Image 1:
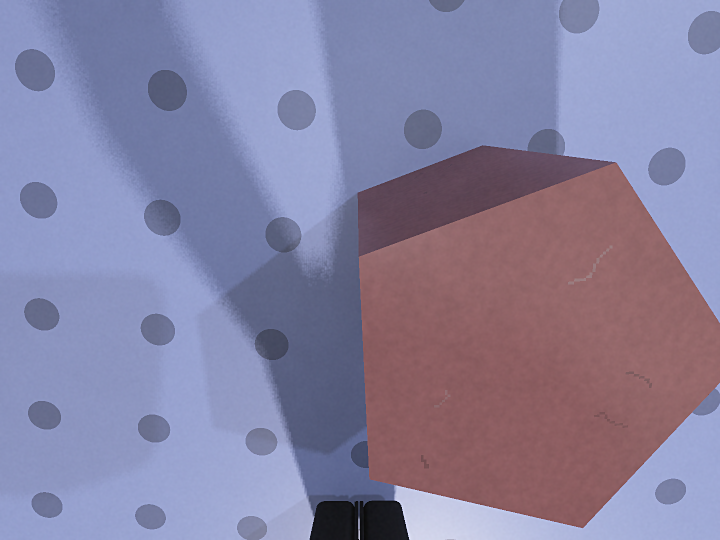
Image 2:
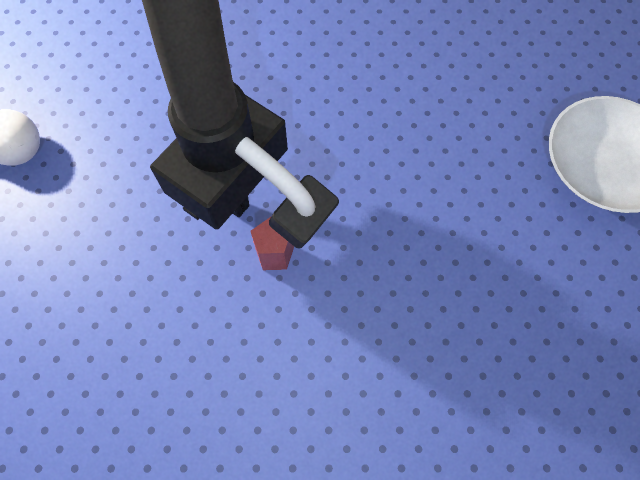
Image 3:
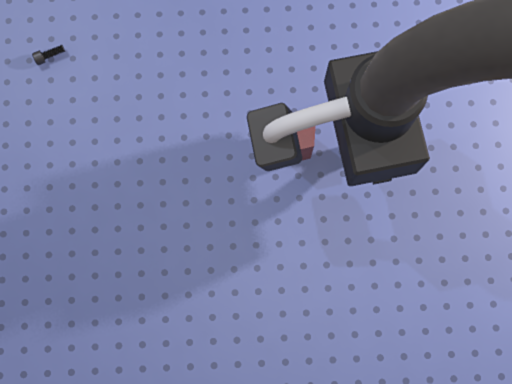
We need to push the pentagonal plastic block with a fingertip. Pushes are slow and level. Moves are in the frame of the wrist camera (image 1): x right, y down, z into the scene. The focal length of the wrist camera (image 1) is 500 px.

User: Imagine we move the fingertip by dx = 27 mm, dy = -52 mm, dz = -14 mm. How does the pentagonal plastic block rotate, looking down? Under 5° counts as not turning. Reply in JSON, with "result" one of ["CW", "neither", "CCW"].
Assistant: {"result": "CCW"}

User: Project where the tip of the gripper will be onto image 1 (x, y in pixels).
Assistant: (526, 258)

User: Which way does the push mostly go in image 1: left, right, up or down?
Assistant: up
